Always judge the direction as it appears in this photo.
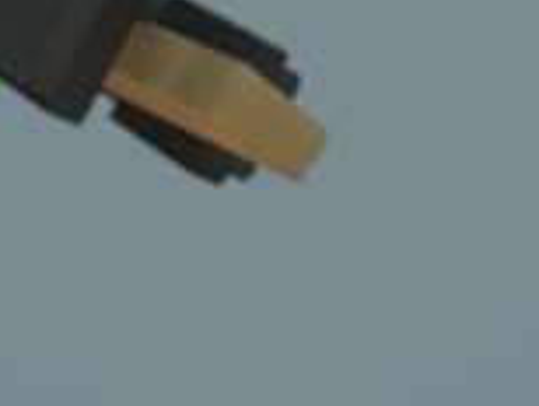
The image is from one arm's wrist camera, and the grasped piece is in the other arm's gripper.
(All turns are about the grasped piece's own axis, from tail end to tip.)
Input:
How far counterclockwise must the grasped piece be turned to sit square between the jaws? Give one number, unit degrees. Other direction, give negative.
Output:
10.9
